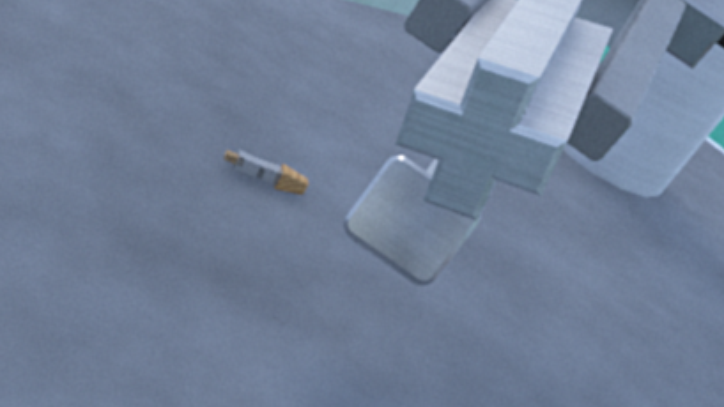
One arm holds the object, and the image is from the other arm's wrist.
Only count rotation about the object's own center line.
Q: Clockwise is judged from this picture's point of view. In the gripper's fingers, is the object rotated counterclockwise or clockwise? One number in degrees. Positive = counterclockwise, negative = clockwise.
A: 15
